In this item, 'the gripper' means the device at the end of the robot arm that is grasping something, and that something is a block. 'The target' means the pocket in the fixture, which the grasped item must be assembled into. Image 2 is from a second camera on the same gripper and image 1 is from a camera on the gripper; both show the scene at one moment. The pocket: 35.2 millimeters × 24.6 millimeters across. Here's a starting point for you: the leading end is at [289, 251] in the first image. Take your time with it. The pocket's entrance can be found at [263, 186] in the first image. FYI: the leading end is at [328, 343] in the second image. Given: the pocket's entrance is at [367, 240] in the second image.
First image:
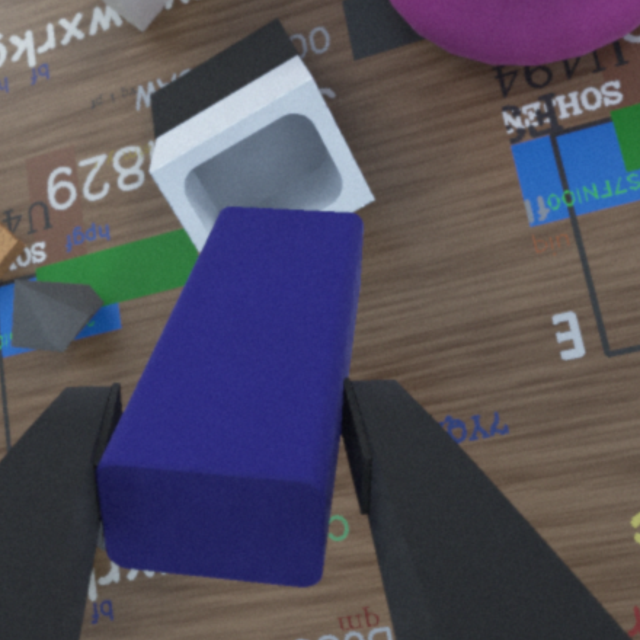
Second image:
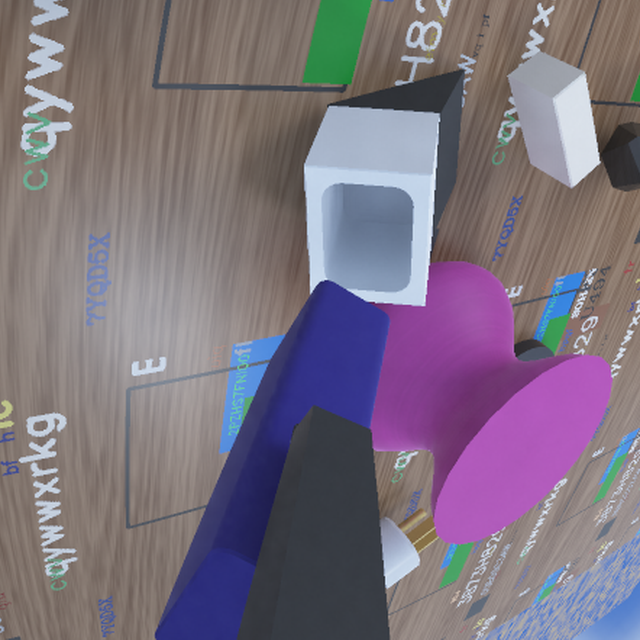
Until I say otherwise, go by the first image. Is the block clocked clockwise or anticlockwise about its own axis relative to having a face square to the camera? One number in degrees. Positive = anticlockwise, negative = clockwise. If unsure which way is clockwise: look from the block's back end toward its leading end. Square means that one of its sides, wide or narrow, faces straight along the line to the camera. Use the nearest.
14

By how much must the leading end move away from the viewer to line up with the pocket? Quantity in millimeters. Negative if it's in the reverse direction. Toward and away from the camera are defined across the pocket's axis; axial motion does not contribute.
-3.5

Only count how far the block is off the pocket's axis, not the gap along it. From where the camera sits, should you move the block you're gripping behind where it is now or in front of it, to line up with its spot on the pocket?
In front

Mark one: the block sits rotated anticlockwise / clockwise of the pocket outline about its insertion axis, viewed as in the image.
clockwise

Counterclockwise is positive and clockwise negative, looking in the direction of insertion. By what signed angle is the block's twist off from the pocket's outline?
-29°

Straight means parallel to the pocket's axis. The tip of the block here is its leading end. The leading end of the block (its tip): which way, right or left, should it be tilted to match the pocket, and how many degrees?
Left, 13°

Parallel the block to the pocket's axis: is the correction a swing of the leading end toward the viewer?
No

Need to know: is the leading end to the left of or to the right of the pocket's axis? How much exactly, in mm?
2.5 mm right
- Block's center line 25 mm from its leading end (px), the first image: [272, 310]
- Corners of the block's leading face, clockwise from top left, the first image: [219, 207], [362, 213], [357, 294], [222, 286]
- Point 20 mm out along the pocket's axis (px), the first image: [268, 210]
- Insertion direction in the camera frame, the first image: [-0.04, -0.45, 0.89]
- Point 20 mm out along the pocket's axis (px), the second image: [357, 286]
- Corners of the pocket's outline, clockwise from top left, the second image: [320, 181], [414, 188], [410, 294], [324, 287]
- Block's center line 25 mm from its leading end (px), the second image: [308, 403]
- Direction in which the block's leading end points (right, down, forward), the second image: [0.00, -0.33, 0.94]
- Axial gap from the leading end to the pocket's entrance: 40.0 mm
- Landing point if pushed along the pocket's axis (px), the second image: [352, 243]
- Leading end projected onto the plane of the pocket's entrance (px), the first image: [276, 197]
